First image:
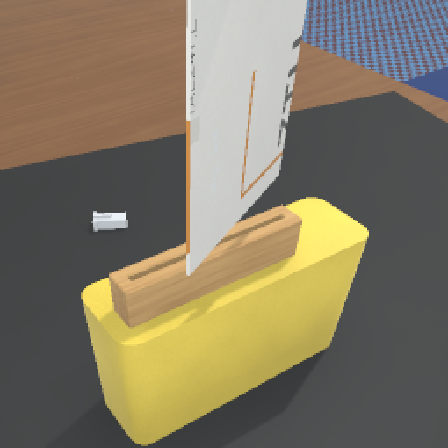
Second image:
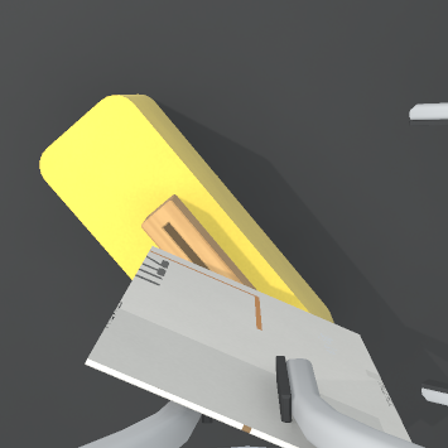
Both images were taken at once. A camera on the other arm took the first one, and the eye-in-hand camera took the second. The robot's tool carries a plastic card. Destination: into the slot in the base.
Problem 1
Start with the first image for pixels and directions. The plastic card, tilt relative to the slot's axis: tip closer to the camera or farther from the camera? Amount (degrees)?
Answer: 0°
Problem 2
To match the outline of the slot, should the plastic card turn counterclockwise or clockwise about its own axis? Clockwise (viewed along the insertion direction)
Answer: clockwise
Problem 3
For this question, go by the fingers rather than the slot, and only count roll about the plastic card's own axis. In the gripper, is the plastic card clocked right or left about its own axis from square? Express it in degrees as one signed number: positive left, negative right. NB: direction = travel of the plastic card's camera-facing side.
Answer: 25
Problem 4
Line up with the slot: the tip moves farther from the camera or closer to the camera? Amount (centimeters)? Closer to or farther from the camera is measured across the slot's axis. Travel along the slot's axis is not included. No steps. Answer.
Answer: farther, 0.5 cm
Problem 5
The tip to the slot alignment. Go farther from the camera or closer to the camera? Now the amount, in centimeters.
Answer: farther, 0.5 cm
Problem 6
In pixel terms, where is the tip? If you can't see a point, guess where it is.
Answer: (237, 220)
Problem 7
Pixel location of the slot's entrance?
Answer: (211, 244)
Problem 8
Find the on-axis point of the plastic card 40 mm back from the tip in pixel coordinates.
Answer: (255, 33)
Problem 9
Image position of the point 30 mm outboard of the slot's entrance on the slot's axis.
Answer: (216, 135)
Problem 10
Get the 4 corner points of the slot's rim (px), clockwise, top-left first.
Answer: (128, 275), (279, 214), (284, 217), (132, 279)
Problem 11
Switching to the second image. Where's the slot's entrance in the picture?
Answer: (236, 307)
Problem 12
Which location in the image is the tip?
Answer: (255, 291)
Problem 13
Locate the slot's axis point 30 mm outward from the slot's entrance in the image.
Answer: (235, 342)
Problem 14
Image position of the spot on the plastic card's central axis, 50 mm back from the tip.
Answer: (260, 356)
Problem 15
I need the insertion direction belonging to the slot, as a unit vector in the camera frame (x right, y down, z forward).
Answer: [0.04, -0.21, 0.98]
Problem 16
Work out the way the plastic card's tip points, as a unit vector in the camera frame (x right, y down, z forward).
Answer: [0.04, -0.21, 0.98]
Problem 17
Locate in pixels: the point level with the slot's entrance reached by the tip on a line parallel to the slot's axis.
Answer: (255, 281)
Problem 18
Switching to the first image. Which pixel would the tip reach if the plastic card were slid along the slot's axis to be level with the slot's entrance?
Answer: (233, 255)
